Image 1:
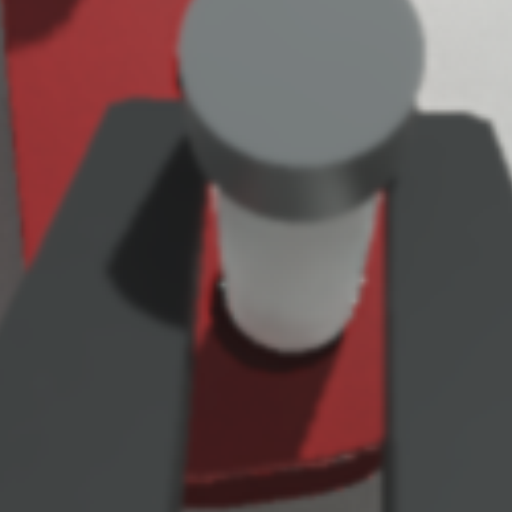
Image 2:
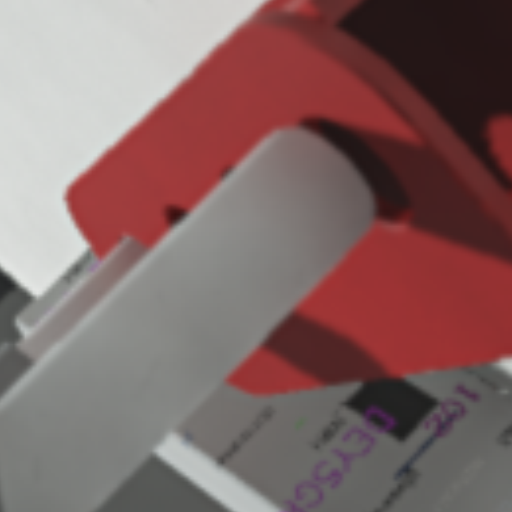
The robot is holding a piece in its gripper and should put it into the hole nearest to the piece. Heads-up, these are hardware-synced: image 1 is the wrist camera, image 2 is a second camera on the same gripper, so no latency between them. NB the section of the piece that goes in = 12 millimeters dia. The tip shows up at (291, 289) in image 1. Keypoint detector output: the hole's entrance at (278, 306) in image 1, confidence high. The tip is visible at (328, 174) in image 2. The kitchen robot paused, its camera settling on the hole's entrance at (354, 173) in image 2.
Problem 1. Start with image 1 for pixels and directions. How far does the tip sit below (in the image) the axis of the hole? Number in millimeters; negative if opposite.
-1.3
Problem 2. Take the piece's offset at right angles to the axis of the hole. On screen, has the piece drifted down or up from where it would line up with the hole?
Up
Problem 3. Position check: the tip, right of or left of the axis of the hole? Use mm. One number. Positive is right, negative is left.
1.2
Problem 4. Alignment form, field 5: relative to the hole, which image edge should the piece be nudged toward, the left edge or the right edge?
Left edge
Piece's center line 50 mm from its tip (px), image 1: (300, 99)
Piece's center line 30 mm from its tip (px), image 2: (91, 411)
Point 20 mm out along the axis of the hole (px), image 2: (200, 328)
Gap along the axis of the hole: 1.5 mm
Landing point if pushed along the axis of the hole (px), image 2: (338, 163)
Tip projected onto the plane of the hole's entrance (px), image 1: (291, 293)
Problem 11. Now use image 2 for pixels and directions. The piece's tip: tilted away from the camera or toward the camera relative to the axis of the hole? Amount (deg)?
0°
